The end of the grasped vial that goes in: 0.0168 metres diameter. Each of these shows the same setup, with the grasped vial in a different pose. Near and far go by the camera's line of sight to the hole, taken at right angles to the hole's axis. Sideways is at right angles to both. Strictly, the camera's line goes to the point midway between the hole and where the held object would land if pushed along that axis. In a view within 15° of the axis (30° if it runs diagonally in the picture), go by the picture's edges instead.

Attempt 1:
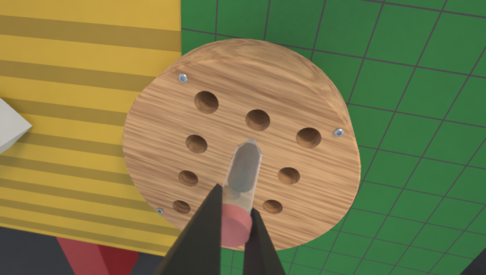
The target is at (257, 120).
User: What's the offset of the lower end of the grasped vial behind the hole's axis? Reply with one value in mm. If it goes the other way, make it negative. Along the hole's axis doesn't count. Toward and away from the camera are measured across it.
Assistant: 0.0
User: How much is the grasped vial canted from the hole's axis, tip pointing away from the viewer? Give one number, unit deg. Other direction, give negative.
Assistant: 0
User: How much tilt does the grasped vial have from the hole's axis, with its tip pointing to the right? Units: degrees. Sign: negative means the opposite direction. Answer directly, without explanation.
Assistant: 0
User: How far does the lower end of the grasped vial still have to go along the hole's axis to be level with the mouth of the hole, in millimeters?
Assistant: 26.9 mm

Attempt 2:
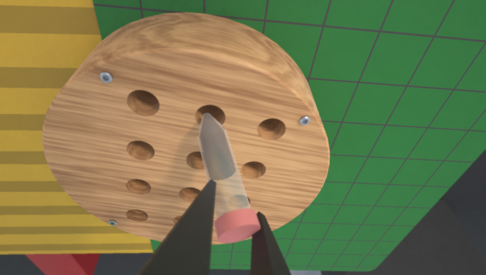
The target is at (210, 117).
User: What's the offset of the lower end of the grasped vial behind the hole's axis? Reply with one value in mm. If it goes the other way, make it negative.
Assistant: -1.8
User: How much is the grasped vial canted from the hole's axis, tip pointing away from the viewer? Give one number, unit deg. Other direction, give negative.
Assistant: -9
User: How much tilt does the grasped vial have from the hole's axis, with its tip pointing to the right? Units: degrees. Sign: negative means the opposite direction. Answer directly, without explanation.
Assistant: -16
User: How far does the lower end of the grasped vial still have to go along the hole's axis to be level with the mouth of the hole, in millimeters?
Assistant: 0.8 mm

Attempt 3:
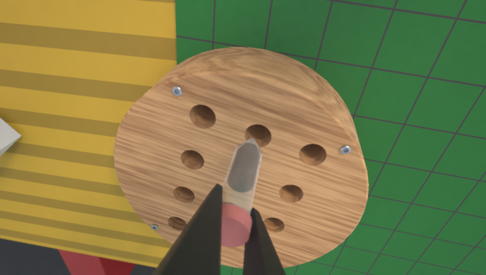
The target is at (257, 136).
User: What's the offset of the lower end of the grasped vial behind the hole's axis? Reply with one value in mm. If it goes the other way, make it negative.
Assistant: -0.7
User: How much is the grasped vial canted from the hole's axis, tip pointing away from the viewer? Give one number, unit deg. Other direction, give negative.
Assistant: 0
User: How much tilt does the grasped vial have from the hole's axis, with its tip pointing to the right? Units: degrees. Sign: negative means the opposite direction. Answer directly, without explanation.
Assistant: 0
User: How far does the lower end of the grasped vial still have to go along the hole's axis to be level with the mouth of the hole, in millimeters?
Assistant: 8.0 mm

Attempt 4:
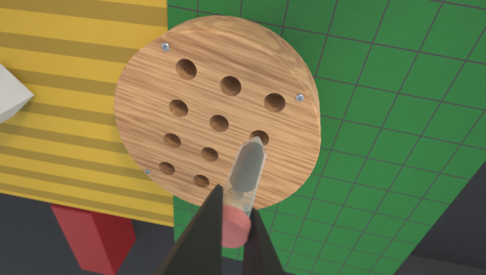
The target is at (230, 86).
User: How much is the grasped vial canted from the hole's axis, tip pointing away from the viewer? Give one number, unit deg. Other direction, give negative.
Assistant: -2
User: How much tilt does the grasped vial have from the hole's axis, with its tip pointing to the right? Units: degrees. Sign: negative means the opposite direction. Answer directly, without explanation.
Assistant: 2
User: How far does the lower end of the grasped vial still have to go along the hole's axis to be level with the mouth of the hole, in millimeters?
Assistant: 65.9 mm

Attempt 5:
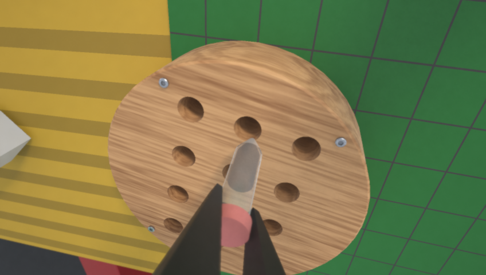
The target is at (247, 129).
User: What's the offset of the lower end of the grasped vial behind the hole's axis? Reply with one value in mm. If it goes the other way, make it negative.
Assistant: 5.8
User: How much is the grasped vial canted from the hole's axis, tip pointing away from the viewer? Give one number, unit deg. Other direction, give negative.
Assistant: -1
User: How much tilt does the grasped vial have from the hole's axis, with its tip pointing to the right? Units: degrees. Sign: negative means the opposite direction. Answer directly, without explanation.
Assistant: -4
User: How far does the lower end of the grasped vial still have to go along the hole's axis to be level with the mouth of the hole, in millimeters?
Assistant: 1.1 mm

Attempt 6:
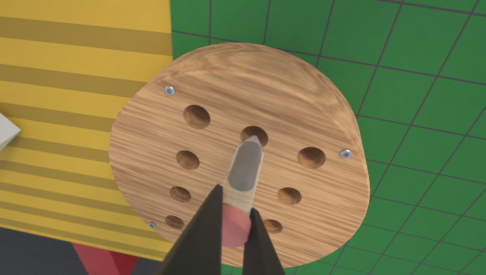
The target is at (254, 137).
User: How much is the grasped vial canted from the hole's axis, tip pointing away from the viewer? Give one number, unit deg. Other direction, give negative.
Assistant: 0
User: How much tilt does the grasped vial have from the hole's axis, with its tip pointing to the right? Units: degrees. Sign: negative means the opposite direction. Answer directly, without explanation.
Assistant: 0
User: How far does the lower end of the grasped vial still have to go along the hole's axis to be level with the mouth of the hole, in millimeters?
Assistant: 0.2 mm

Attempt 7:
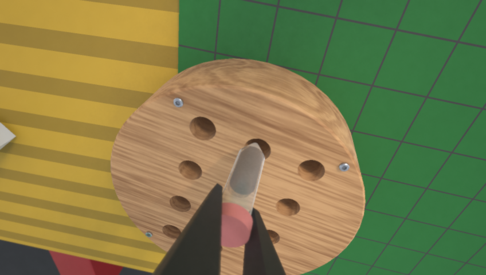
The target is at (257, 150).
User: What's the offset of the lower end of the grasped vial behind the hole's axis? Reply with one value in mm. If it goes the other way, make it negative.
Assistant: -5.2
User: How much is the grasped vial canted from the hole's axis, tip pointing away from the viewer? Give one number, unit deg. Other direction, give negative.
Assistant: 2
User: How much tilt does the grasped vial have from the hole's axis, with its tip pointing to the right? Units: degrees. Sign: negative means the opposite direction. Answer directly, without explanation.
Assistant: 2
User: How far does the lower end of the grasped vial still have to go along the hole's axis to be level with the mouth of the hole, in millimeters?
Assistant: 2.8 mm

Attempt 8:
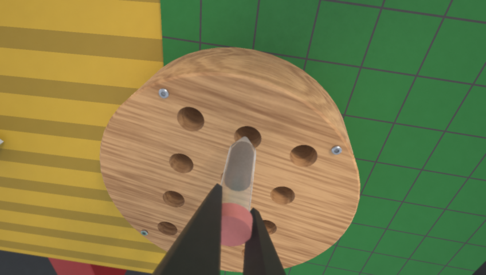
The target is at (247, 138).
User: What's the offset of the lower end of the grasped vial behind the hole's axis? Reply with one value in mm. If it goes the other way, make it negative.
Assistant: -0.6
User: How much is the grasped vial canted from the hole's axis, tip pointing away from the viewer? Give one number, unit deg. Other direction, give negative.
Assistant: 0
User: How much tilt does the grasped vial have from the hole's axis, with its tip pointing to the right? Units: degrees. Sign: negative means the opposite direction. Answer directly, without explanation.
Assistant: -2
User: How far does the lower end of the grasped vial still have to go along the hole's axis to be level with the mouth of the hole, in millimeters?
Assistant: 3.0 mm
